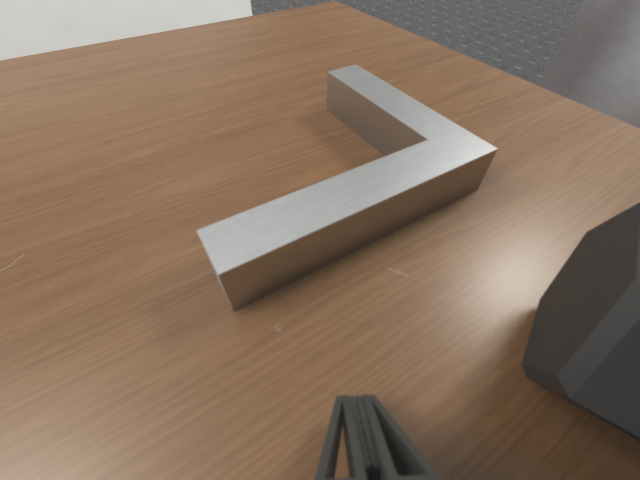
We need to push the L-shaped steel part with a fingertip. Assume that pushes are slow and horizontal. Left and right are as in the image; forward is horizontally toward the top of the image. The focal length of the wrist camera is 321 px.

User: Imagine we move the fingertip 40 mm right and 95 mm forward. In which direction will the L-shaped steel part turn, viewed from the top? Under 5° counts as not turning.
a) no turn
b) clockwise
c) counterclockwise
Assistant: c

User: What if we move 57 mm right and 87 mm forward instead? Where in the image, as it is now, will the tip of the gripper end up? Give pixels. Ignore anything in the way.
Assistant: [472, 186]
